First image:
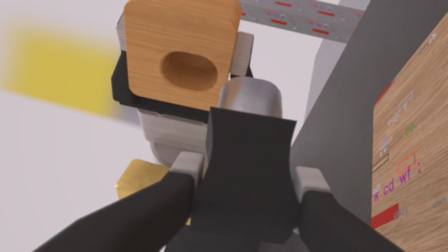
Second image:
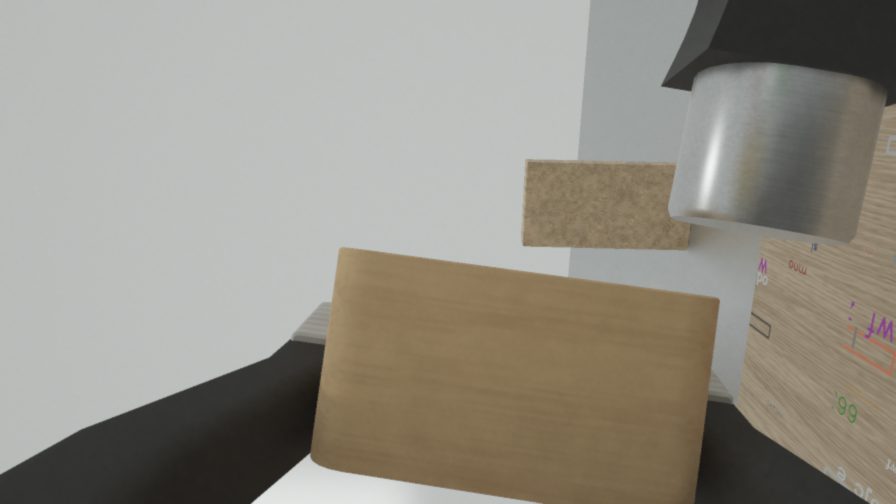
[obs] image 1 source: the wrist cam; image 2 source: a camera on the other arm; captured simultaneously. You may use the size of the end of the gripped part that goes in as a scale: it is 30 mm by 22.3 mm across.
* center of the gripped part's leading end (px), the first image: x=250, y=95
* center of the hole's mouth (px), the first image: x=189, y=73
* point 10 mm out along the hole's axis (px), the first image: x=185, y=83
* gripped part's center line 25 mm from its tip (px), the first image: x=248, y=133
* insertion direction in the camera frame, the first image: [0.13, -0.68, 0.72]
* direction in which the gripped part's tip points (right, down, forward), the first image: [0.10, -0.74, 0.66]
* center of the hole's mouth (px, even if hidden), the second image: x=557, y=278
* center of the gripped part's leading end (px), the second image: x=755, y=230
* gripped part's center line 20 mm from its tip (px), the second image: x=779, y=115
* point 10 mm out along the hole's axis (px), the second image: x=565, y=220
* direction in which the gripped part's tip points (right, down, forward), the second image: [-0.18, 0.98, 0.06]
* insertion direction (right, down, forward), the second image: [-0.14, 0.99, -0.02]
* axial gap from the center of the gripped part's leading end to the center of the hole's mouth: 12.9 mm
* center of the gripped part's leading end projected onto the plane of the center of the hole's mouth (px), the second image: x=745, y=304
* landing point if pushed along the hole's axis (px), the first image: x=252, y=80
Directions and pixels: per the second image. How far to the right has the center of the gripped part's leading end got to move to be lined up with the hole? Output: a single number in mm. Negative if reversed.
-30.9
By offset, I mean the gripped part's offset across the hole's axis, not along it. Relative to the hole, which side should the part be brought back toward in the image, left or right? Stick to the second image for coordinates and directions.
Left
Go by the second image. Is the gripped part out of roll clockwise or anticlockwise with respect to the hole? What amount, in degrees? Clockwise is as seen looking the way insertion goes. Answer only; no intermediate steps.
anticlockwise, 1 deg
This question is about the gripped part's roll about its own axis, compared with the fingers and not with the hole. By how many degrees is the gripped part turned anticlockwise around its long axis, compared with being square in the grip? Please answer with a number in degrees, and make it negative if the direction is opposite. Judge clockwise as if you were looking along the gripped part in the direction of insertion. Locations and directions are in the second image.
-5
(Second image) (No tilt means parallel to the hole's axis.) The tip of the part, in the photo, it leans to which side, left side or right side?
left
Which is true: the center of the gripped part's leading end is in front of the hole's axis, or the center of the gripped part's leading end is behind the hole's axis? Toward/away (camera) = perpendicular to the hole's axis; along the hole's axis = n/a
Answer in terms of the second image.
behind
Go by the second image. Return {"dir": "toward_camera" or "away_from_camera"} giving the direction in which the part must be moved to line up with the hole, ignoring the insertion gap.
{"dir": "toward_camera"}
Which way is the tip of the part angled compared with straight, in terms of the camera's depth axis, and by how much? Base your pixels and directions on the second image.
Away from the camera, 4°
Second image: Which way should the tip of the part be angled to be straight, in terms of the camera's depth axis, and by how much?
Toward the camera, 4°
